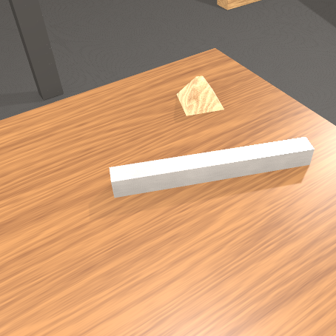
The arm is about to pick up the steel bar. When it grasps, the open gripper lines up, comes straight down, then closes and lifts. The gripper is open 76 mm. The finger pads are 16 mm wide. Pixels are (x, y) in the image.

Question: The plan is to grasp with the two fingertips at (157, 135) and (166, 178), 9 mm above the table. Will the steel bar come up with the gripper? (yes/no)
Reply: no
